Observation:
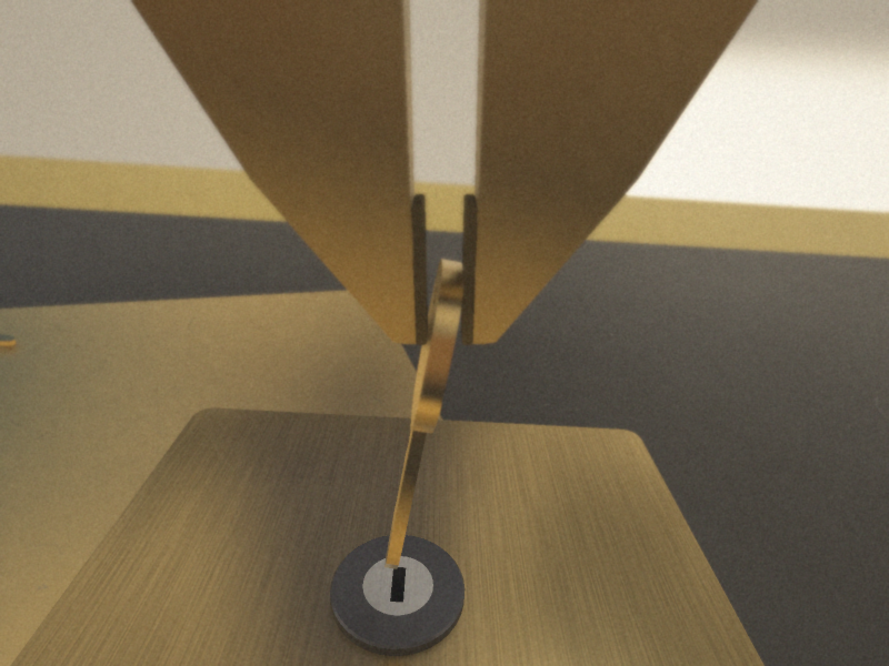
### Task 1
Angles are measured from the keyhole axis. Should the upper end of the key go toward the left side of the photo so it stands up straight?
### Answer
Yes

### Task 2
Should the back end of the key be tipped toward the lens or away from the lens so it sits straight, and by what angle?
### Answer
Toward the lens, 10°

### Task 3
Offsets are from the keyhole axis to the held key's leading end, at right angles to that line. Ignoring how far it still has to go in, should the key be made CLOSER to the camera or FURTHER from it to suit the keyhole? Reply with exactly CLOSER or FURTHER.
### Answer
FURTHER

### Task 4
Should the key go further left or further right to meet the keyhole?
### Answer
right
